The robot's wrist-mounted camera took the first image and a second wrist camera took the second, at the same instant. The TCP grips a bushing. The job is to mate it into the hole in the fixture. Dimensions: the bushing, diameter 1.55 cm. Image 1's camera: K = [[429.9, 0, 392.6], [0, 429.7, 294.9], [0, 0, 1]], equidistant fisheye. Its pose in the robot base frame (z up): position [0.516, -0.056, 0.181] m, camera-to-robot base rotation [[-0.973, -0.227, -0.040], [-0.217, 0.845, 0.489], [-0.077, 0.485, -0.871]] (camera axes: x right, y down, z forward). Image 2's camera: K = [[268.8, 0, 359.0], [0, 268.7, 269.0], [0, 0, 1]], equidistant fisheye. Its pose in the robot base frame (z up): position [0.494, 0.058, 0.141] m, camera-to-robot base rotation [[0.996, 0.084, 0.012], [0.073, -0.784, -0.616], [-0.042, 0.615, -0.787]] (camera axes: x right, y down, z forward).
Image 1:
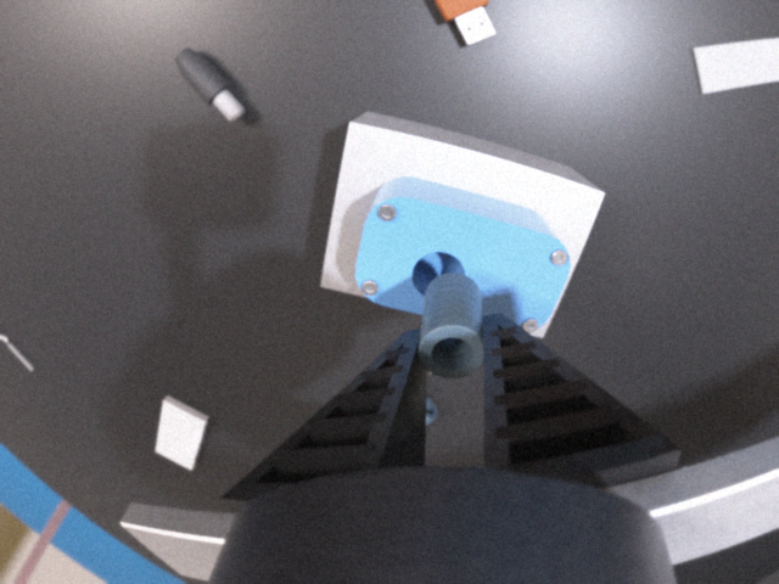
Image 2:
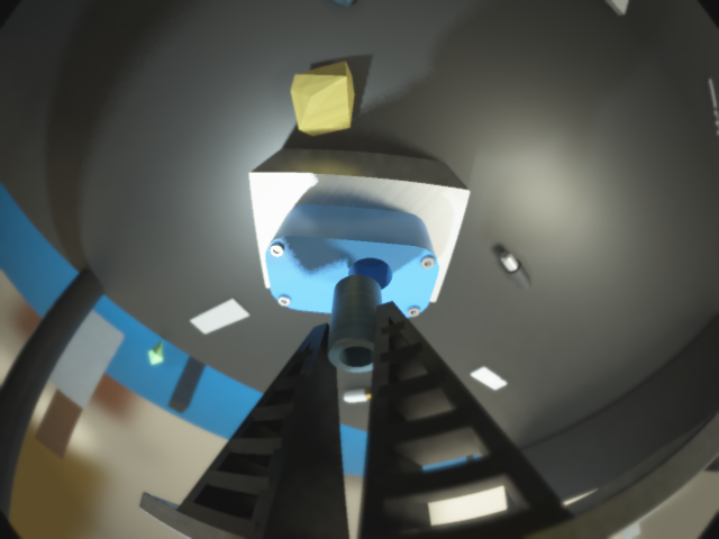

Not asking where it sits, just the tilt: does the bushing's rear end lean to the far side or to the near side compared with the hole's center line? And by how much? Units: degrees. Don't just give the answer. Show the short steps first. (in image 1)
Tip at (453, 297)
20 mm back along its center line: (452, 341)
If it were straight, that would be at (456, 339)
The difference has a component of 1.6 px to the far side
At about 3.48 px/mm, that's 1.6 / 3.48 = 0.5 mm
Its rear end leans asin(0.5 / 20) = 1° that way, so its tip points to the near side
Final answer: far side, 1 degree
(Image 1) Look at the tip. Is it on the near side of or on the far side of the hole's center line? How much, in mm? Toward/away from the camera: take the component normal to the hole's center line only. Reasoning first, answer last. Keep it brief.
Image 1: tip at (453, 297), hole at (438, 276)
Image 2: tip at (357, 293), hole at (370, 275)
Let g be the gap along the axis, d the offset away from image 1's camera, and s the offset to the right in image 1
s ≈ 3.7 mm
In image 1 it looks 6.0 mm out along the axis: 0.45 g + 0.89 d - 0.03 s = 6.0
In image 2 it looks 5.8 mm out along the axis: 0.63 g - 0.75 d + 0.19 s = 5.8
Solving: g = 10.2 mm, d = 1.7 mm
Final answer: far side, 1.7 mm
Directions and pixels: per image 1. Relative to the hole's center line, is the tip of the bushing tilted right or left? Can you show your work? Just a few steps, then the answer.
Tip at (453, 297)
20 mm back along its center line: (452, 341)
If it were straight, that would be at (456, 339)
The difference has a component of 4.2 px left
At about 4.25 px/mm, that's 4.2 / 4.25 = 1.0 mm
Its rear end leans asin(1.0 / 20) = 3° that way, so its tip points right
Final answer: right
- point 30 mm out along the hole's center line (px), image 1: (440, 334)
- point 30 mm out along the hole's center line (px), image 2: (368, 345)
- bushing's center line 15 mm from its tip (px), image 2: (357, 328)
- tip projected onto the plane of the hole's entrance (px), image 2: (358, 273)
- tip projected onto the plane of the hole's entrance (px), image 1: (451, 280)
